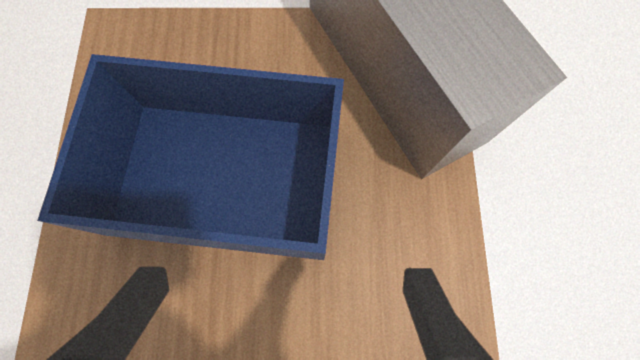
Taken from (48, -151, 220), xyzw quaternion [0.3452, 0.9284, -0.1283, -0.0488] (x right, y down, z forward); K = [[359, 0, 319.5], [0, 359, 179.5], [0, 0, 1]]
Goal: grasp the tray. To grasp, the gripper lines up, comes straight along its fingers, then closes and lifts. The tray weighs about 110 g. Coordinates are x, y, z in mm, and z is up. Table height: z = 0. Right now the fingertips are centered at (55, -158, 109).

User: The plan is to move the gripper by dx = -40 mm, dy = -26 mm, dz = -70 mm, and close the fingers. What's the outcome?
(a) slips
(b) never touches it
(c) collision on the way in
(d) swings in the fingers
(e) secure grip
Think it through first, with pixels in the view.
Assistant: Open fingertips: (259, 189) and (393, 189)
Their height above the table: 39 mm
Way in: clear.
The fingers overlap it by 21 mm from their tips.
Width at the pads: 5 mm
Once gripped, the pads press on it head-on.
Weight: about 110 g
Center of mass: (218, 167)
The pads can hold that.
Answer: e

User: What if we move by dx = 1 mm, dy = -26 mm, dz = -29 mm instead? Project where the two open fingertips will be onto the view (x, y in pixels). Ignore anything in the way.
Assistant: (160, 229) and (339, 229)

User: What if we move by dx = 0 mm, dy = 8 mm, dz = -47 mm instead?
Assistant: (224, 295) and (391, 295)

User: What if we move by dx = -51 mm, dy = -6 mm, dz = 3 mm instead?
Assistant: (287, 157) and (506, 158)

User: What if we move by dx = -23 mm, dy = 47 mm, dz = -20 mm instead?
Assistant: (327, 344) and (536, 345)
